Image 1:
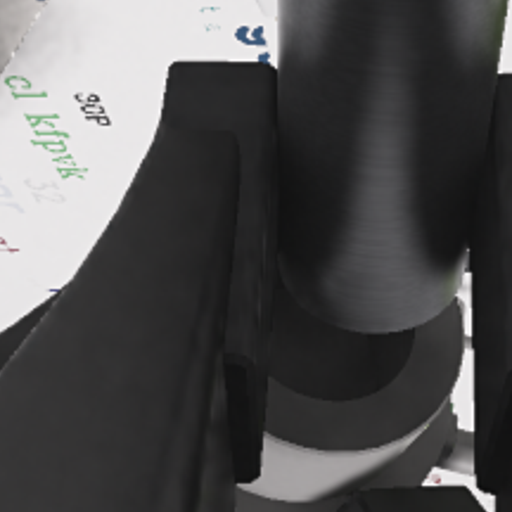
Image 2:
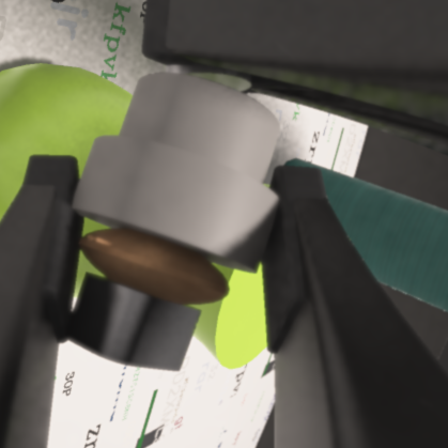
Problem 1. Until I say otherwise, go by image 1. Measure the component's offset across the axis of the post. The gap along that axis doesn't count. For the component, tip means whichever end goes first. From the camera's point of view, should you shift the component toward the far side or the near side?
The far side
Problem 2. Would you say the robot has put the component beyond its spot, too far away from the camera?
No
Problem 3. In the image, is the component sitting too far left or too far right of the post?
Left
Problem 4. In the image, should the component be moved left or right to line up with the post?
Right
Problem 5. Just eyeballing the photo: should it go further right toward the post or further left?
It should go further right.
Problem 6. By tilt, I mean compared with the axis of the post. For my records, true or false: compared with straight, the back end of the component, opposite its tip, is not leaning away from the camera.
False
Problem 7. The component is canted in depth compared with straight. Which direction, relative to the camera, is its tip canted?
Toward the camera
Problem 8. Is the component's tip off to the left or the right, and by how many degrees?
The right, 15°
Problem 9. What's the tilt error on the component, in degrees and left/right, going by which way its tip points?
15° right
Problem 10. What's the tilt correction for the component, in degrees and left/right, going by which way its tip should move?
15° left
